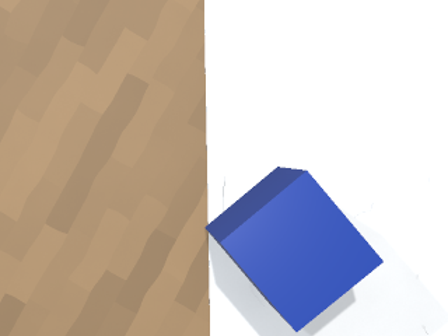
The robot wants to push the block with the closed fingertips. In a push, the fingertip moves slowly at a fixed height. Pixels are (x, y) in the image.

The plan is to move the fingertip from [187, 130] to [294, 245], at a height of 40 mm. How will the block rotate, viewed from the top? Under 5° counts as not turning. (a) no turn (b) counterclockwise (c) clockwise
a
